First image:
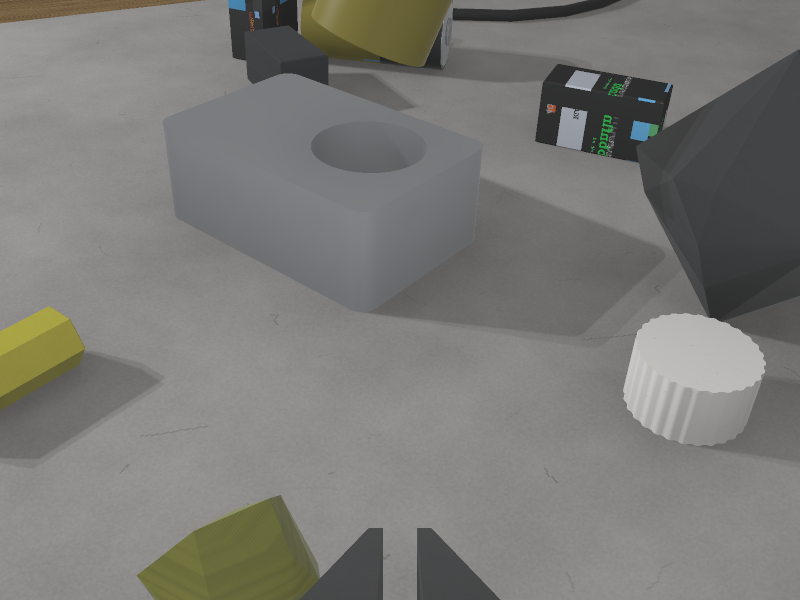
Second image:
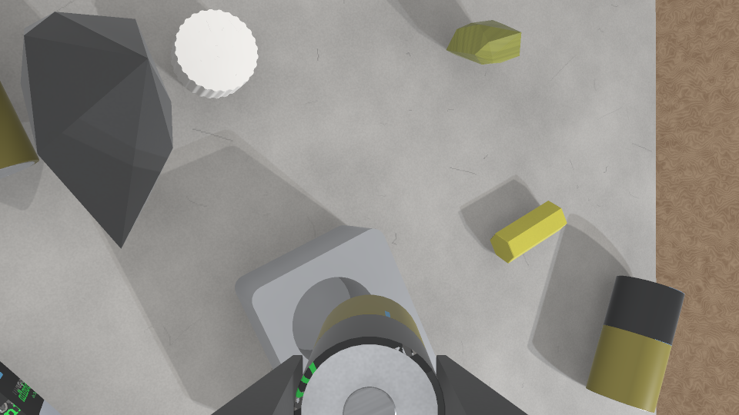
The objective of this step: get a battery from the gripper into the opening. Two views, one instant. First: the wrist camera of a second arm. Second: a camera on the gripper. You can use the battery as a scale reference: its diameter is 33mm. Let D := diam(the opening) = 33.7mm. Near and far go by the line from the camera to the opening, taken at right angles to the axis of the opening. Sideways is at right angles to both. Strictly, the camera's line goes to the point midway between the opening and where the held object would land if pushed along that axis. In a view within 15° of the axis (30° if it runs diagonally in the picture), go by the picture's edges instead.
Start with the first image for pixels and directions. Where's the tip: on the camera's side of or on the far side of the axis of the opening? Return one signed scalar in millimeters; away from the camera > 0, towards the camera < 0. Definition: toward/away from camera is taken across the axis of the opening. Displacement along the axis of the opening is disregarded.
+1.4

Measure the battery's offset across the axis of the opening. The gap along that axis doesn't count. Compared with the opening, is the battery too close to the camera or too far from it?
Too far

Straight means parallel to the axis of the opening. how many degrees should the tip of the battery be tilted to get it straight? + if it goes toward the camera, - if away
-9°

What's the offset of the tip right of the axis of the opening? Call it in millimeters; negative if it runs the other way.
-0.7

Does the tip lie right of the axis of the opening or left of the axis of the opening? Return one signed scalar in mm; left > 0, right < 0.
+0.7

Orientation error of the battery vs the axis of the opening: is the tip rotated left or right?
left

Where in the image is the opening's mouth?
[369, 145]

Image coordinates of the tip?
[368, 40]

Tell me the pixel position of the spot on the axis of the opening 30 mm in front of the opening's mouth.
[370, 44]

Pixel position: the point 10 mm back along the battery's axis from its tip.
[382, 5]

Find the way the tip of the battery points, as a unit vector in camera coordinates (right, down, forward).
[-0.40, 0.83, 0.40]

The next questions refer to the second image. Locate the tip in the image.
[369, 345]

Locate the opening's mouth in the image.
[336, 322]

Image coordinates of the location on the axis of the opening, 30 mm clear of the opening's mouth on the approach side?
[368, 340]

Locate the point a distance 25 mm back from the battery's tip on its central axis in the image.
[369, 366]

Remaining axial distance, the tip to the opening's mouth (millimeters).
30.5 mm

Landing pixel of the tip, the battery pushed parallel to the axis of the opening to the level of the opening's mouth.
[336, 326]

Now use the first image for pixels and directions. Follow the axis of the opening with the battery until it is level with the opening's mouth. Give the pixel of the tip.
[366, 143]

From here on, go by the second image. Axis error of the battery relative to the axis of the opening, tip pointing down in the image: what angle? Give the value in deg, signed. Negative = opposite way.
-12

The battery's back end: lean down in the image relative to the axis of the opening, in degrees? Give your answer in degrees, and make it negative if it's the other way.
+12
